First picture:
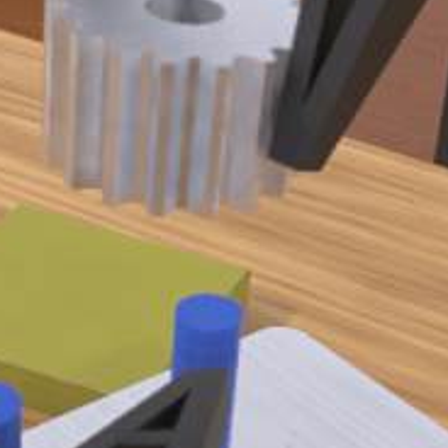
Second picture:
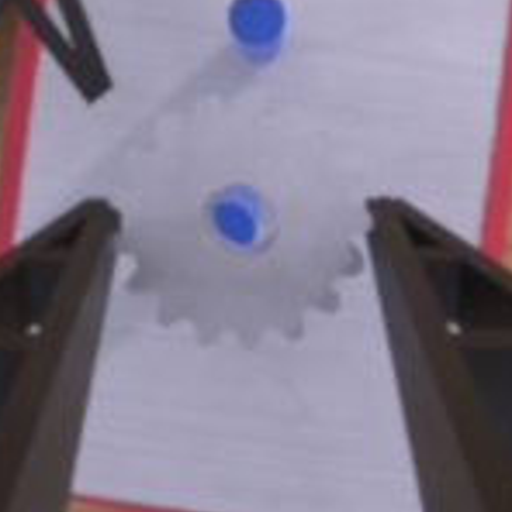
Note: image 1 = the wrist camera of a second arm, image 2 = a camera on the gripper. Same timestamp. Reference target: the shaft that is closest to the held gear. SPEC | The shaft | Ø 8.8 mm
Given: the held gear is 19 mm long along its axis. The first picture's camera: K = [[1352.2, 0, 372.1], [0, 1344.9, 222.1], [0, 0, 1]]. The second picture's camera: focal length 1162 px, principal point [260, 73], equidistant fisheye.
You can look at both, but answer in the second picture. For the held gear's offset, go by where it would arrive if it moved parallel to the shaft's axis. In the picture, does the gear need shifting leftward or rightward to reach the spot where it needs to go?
It needs shifting leftward.
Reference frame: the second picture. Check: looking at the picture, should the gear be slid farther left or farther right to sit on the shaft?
Farther left
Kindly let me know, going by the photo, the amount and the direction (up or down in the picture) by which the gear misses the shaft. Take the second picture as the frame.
Up, 5 mm
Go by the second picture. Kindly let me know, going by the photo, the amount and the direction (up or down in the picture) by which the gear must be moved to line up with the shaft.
Down, 5 mm
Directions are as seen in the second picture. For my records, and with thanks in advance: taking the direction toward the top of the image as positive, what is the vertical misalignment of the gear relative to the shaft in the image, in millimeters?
+5 mm
